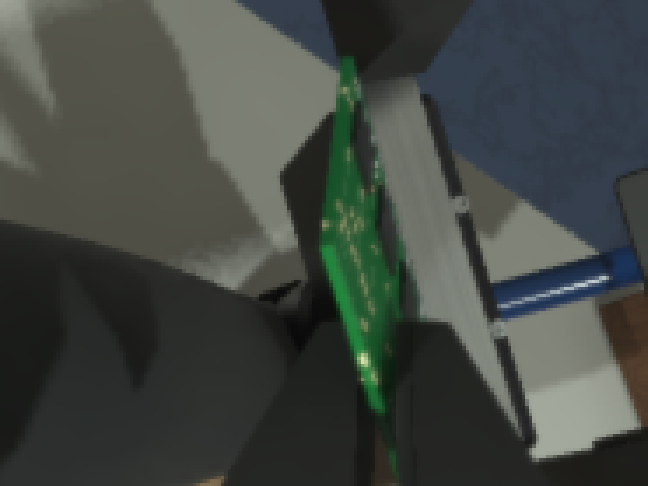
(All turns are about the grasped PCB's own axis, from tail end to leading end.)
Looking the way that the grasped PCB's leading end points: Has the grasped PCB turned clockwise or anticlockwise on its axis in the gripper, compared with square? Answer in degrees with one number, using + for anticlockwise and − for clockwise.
+14
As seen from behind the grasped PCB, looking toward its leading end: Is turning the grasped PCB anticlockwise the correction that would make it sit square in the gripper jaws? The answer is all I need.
no
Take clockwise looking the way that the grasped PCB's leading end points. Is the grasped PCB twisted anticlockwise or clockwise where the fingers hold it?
anticlockwise
